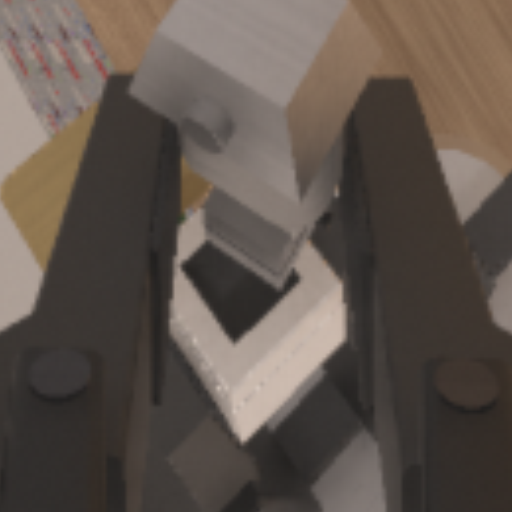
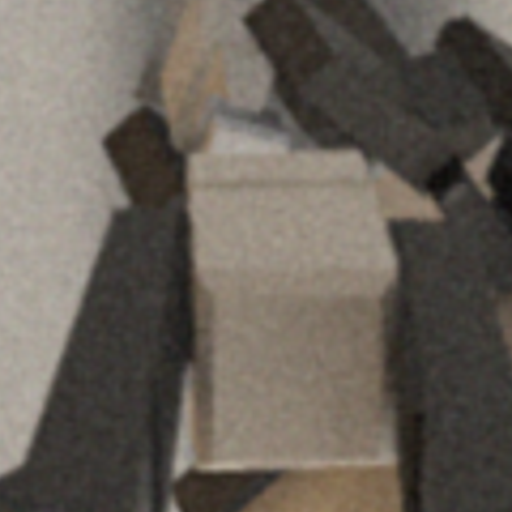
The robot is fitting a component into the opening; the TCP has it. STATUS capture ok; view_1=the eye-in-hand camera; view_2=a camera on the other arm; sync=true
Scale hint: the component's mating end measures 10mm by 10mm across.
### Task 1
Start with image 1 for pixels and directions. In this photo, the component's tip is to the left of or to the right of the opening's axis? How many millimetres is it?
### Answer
right, 4 mm
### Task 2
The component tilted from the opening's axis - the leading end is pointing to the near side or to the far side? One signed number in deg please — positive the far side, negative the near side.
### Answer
-4
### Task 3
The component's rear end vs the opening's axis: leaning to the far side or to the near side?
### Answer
far side
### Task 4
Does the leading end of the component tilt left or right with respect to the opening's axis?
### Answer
left
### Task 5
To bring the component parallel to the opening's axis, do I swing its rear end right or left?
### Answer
left
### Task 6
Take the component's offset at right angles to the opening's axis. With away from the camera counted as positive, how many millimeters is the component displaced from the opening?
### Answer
-3 mm
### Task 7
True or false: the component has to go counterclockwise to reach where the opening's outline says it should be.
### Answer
False.
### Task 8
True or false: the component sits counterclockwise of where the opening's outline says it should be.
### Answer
True.
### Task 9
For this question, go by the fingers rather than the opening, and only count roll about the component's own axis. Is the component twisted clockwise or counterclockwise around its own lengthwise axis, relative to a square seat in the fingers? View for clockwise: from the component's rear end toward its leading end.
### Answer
clockwise
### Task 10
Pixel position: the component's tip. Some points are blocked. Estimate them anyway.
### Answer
[265, 225]
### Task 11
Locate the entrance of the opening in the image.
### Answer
[240, 272]
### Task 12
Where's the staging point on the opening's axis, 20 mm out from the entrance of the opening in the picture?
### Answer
[228, 214]
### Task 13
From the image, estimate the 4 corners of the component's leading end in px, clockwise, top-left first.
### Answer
[251, 166], [320, 211], [279, 288], [208, 239]
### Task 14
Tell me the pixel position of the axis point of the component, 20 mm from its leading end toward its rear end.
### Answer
[260, 138]
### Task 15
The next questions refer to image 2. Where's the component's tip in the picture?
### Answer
[240, 172]
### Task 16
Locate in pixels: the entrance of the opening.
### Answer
[274, 235]
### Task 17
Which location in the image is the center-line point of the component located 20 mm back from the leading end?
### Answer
[220, 95]
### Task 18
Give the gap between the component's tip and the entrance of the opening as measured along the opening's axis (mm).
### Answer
23 mm
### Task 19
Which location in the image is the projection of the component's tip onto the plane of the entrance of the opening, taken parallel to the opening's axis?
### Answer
[254, 275]
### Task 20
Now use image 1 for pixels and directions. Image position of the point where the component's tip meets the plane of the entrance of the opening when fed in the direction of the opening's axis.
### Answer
[274, 290]
